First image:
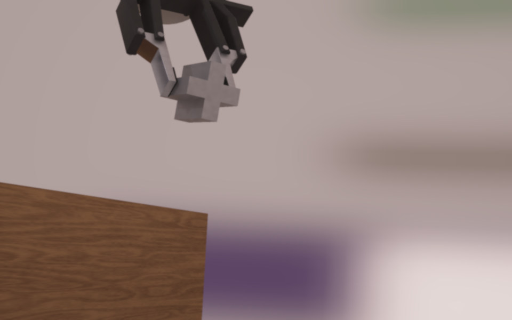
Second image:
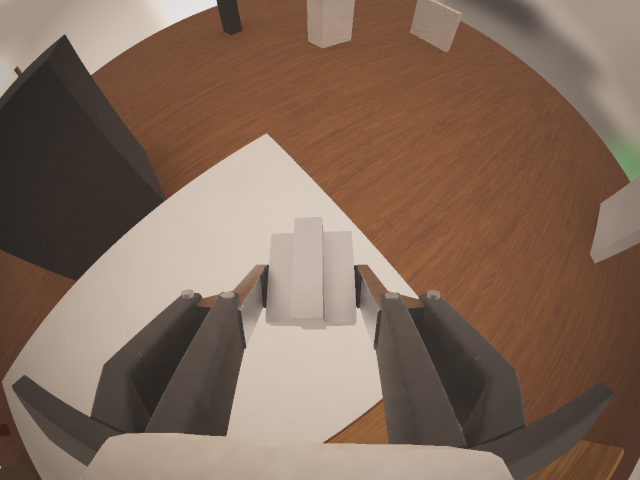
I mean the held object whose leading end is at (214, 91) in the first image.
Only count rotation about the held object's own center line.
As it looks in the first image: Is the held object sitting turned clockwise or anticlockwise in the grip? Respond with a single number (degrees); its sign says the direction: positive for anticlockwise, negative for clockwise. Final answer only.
-4

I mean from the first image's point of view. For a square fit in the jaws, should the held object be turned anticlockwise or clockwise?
anticlockwise

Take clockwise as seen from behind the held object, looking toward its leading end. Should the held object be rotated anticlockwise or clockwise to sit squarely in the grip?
clockwise

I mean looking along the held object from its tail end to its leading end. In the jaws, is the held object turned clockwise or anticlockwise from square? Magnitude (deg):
anticlockwise, 4°
